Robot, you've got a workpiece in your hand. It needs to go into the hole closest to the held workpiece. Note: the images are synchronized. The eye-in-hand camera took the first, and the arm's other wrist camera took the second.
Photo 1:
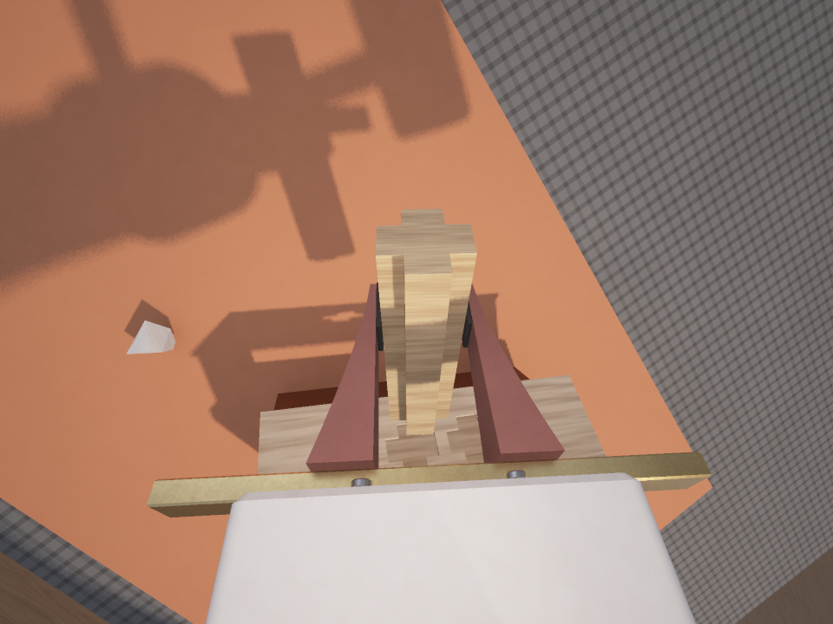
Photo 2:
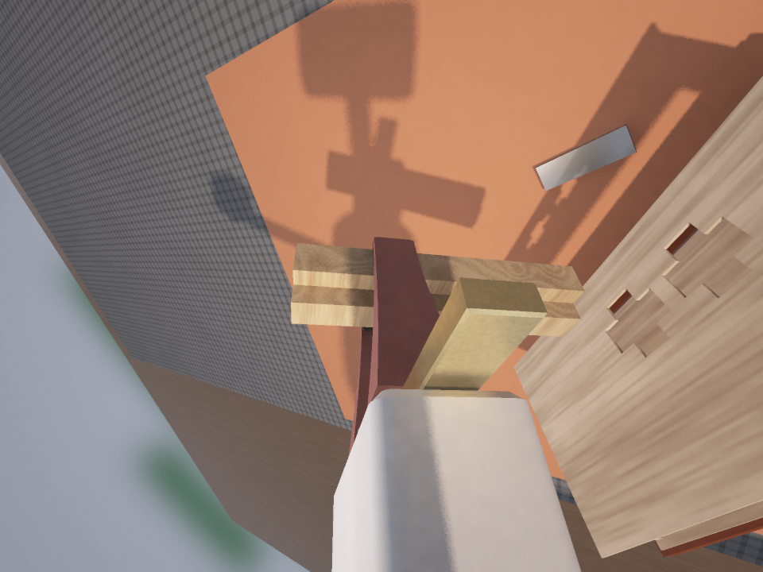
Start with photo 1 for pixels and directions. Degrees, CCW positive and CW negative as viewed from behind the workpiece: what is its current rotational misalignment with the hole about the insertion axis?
-8°
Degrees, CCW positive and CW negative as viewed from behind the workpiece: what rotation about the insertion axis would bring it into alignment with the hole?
8°
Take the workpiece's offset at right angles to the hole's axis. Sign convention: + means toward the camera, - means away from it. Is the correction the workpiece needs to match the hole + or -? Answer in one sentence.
The correction is +.
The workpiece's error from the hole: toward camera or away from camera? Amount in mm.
Away from camera, 6.9 mm.
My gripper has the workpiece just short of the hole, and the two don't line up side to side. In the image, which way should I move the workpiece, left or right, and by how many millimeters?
Right, 3.0 mm
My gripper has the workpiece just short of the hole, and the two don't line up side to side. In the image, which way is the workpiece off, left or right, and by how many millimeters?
Left, 3.0 mm
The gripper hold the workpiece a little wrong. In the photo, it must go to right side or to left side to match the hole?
Right side
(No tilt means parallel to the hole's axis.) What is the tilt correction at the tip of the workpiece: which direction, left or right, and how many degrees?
Left, 6°
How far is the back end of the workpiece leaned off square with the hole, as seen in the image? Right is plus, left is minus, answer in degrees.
-6°
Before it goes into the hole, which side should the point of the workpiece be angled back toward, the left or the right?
It should be angled back toward the left.
